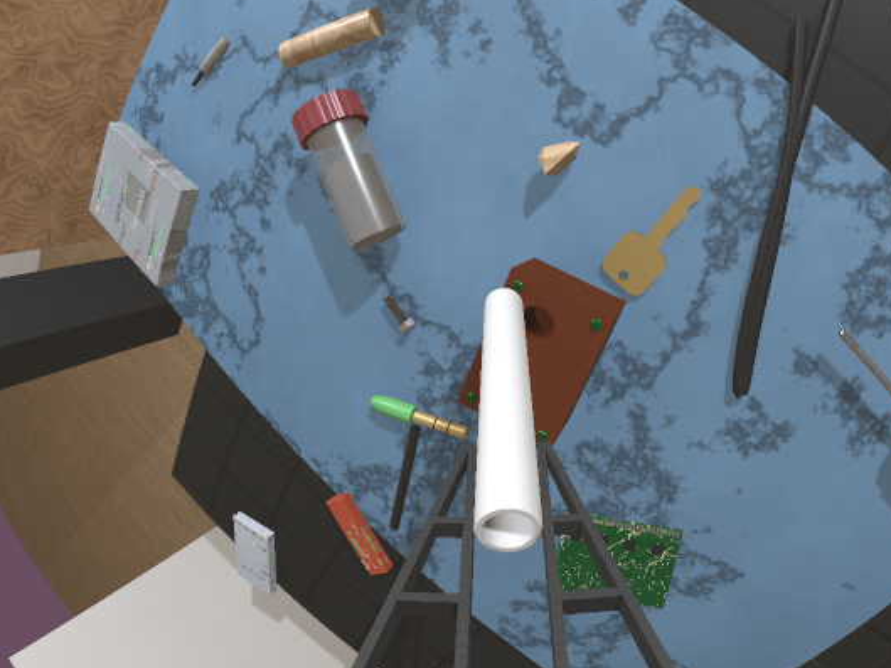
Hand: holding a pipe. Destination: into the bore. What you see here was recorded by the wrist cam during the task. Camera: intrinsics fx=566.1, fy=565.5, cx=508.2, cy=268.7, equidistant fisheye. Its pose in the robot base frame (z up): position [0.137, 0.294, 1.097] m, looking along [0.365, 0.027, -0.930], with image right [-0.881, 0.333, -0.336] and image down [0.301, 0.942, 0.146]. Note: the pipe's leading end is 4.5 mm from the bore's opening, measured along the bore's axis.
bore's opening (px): (535, 324)
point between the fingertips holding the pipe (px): (506, 449)
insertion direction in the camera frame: [0.34, -0.15, 0.93]
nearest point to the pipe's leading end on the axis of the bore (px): (532, 327)
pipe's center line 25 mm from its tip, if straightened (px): (479, 320)
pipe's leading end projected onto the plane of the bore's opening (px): (507, 303)
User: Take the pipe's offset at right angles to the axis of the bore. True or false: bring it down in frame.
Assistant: True
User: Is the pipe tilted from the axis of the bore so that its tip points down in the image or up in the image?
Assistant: up
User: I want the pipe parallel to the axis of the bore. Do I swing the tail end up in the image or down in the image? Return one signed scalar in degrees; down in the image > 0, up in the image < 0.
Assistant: -12
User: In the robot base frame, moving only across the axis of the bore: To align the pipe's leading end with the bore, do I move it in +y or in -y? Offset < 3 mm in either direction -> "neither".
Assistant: +y
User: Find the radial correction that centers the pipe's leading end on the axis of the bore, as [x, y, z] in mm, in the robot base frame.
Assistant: [-8.2, 11.6, 0.0]
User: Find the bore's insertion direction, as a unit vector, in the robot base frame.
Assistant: [0.00, 0.00, -1.00]
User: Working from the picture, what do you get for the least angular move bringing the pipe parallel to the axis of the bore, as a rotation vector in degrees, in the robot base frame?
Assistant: [18, 15, 0]
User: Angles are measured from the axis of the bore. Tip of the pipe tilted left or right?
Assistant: Left
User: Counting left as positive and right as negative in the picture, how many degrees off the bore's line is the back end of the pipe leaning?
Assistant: -20°
